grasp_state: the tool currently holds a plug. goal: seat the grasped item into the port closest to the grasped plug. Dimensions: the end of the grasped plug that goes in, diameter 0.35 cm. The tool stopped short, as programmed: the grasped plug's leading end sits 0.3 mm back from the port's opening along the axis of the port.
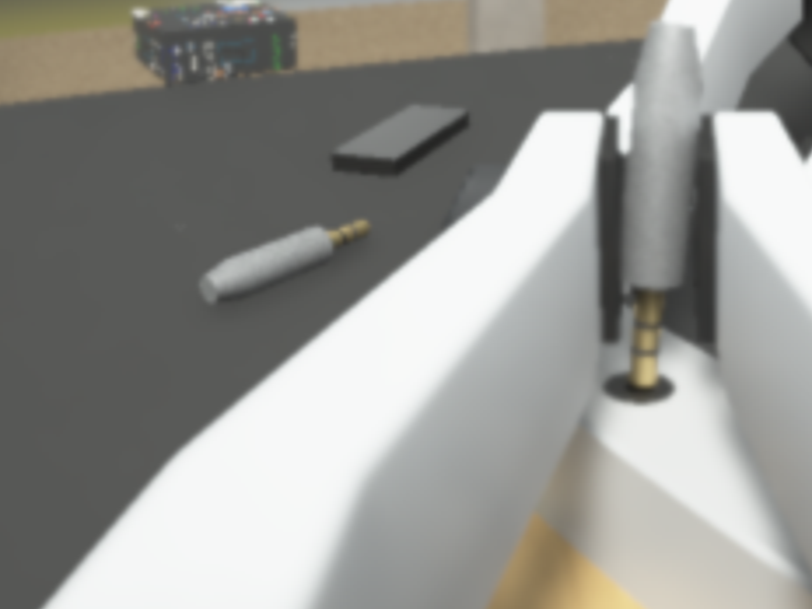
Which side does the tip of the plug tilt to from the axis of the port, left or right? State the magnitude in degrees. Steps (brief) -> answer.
Tip at (642, 383)
30 mm back along its center line: (662, 147)
If it were straight, that would be at (646, 151)
The difference has a component of 15.7 px right
At about 8.61 px/mm, that's 15.7 / 8.61 = 1.8 mm
Its tail end leans asin(1.8 / 30) = 3° that way, so its tip points left
Answer: left, 3 deg
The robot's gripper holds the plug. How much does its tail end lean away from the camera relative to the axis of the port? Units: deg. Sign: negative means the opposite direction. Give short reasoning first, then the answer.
If it were straight, the plug would be seen about 62° from end-on
It's seen about 67° from end-on
Its tail end leans 67 - 62 = 5° away from the camera, so its tip points toward the camera
Answer: 5
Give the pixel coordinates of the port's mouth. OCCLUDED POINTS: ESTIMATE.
(639, 387)
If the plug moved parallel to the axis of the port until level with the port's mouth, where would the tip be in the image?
(642, 385)
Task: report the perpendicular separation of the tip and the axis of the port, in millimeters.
0.7 mm
